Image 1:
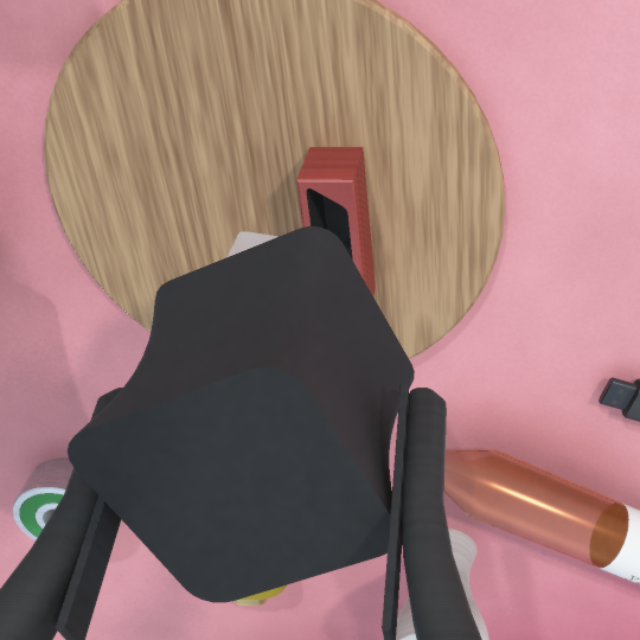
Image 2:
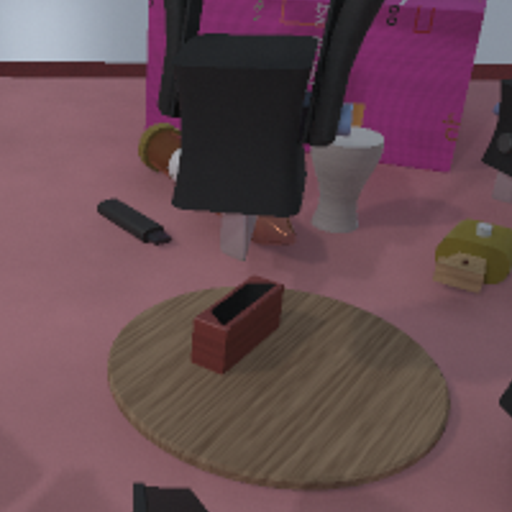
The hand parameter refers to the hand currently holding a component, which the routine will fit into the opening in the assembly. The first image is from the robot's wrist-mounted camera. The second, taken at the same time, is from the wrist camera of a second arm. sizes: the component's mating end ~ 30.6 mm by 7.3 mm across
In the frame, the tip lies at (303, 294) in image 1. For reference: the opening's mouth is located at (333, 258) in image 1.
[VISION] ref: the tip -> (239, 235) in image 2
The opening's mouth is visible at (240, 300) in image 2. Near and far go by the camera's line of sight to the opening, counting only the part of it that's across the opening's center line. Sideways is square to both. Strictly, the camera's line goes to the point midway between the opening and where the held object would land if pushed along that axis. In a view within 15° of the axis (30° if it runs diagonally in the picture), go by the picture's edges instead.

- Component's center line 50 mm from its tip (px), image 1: (240, 494)
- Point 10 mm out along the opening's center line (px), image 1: (326, 284)
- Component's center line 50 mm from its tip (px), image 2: (247, 51)
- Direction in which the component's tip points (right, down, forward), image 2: [0.04, 0.87, 0.49]
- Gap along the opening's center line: 23.8 mm
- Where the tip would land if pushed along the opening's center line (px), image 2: (232, 310)
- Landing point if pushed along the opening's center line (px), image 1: (324, 228)
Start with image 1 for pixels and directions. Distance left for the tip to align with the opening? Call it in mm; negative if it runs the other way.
-3.5
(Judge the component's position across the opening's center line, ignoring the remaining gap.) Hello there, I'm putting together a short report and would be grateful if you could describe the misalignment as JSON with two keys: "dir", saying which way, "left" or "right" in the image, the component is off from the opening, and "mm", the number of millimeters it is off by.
{"dir": "left", "mm": 3.5}
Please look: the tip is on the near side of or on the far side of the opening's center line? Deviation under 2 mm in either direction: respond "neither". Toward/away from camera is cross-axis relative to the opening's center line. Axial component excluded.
Near side
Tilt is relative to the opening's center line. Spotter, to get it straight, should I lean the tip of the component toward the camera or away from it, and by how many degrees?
Toward the camera, 3°
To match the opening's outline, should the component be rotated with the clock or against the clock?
with
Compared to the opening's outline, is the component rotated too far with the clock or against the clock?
against
